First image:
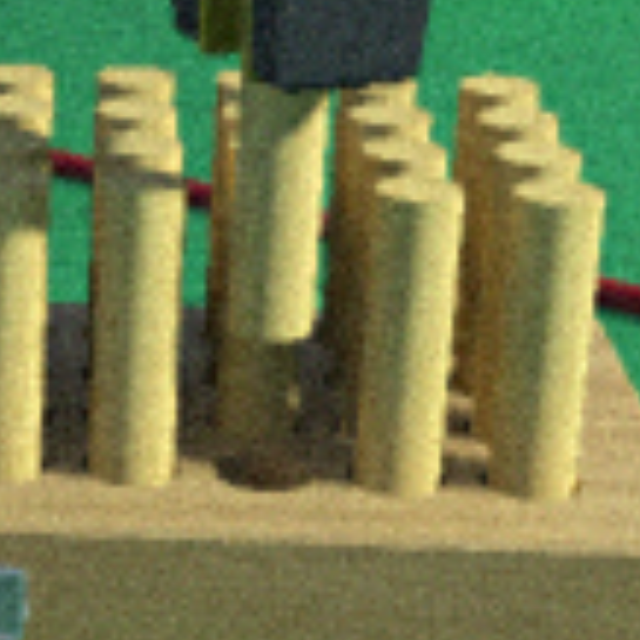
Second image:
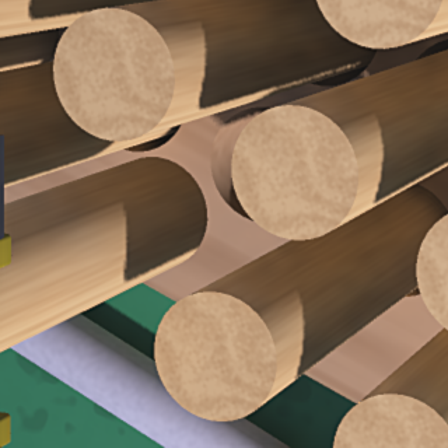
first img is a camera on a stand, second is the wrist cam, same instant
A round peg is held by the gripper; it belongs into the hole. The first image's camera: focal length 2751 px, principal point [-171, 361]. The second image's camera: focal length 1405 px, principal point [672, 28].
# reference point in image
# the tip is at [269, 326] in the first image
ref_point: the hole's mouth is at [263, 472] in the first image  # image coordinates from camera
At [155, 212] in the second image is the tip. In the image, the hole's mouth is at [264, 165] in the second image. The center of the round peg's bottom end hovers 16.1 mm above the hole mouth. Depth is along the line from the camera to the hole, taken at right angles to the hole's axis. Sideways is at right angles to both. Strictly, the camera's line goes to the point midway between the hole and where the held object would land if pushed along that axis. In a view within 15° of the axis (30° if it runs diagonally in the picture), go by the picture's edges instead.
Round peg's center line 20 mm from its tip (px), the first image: [281, 132]
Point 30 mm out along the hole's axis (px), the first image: [280, 190]
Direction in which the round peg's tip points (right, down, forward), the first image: [0.00, 0.94, 0.35]
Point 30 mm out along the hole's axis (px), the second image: [46, 255]
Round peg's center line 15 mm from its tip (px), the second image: [28, 265]
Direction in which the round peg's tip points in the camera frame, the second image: [0.20, -0.10, 0.98]
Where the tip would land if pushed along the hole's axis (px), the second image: [258, 169]
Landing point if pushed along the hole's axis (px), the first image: [259, 474]
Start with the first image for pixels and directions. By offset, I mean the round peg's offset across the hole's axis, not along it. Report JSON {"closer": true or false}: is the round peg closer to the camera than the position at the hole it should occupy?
{"closer": true}
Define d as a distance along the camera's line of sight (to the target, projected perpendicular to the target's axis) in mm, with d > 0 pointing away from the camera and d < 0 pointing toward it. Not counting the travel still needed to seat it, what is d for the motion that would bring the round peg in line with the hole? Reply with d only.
0.7
